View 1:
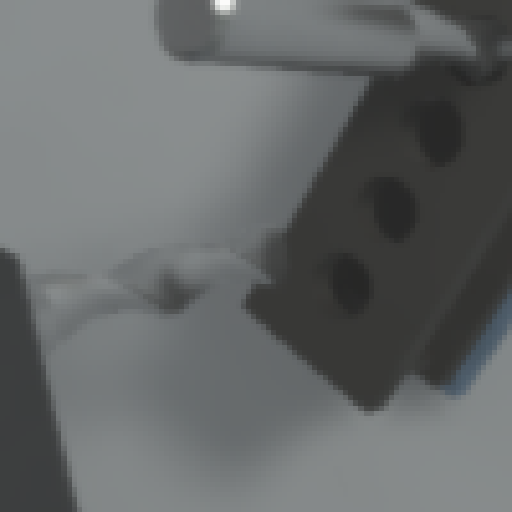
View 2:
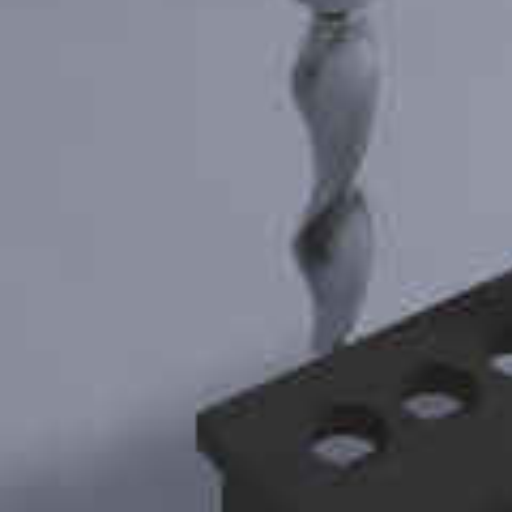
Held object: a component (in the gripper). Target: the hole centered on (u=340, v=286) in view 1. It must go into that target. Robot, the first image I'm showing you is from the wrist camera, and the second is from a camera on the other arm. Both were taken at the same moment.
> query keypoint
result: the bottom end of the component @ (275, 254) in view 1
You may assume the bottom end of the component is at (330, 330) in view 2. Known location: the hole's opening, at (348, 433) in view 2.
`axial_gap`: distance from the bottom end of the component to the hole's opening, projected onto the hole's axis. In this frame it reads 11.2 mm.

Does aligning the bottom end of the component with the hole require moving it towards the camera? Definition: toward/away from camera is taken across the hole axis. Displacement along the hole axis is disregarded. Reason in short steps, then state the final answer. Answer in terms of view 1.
View 1: leading end at (275, 254), hole at (340, 286)
View 2: leading end at (330, 330), hole at (348, 433)
Let g be the gap along the axis, d the offset away from view 1's camera, and s the offset downward in view 1
s ≈ -6.8 mm
In view 1 it looks 9.1 mm out along the axis: 0.52 g + 0.86 d + 0.03 s = 9.1
In view 2 it looks 13.0 mm out along the axis: 0.7 g + 0.08 d - 0.71 s = 13.0
Solving: g = 11.2 mm, d = 4.0 mm
Answer: yes

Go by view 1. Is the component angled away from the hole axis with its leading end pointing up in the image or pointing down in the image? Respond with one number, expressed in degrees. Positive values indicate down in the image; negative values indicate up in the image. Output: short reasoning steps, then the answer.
Leading end at (275, 254)
50 mm back along its center line: (51, 311)
If it were straight, that would be at (54, 279)
The difference has a component of 31.1 px down in the image
At about 7.82 px/mm, that's 31.1 / 7.82 = 4.0 mm
Its rear end leans asin(4.0 / 50) = 5° that way, so its leading end points up in the image
Answer: -5

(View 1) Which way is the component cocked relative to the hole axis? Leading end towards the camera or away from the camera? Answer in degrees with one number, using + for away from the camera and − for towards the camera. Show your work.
Leading end at (275, 254)
50 mm back along its center line: (51, 311)
If it were straight, that would be at (54, 279)
The difference has a component of 7.9 px away from the camera
At about 5.79 px/mm, that's 7.9 / 5.79 = 1.4 mm
Its rear end leans asin(1.4 / 50) = 2° that way, so its leading end points towards the camera
Answer: -2
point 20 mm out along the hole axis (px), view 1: (272, 298)
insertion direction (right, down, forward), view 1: [0.64, 0.11, 0.76]
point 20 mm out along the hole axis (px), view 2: (357, 319)
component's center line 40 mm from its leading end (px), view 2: (334, 88)
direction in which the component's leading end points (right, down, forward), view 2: [0.07, 0.67, 0.74]
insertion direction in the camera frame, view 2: [0.02, 0.72, 0.69]
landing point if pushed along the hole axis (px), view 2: (326, 393)
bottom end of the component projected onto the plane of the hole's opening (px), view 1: (313, 249)

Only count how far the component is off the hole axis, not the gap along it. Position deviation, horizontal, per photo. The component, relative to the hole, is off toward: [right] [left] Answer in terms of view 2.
Left

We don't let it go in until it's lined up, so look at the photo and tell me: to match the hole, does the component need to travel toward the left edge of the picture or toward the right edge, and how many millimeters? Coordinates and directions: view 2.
Toward the right edge, 3.2 mm
